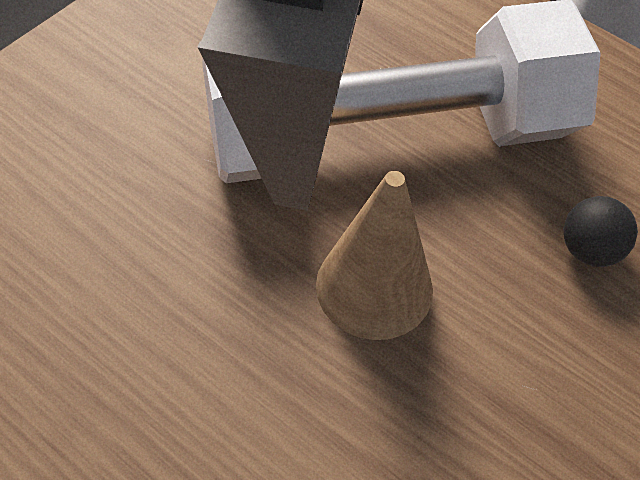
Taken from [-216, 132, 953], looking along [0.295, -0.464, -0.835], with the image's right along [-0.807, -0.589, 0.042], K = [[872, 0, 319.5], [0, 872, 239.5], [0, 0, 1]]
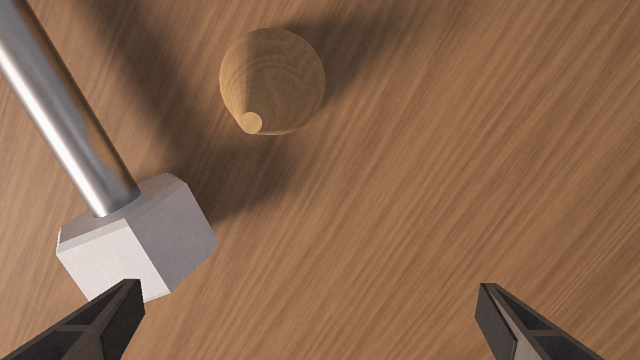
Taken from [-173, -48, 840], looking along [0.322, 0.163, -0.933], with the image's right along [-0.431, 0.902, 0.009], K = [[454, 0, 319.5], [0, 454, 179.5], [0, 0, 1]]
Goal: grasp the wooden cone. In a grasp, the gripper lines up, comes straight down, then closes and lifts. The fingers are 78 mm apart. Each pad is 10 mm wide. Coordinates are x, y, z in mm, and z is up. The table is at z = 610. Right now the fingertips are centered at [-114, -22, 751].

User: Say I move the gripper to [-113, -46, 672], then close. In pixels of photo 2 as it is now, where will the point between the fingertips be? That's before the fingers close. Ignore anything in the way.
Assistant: [255, 157]

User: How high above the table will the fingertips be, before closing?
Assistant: 62 mm

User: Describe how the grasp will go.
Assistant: The fingers miss it, and close on air.
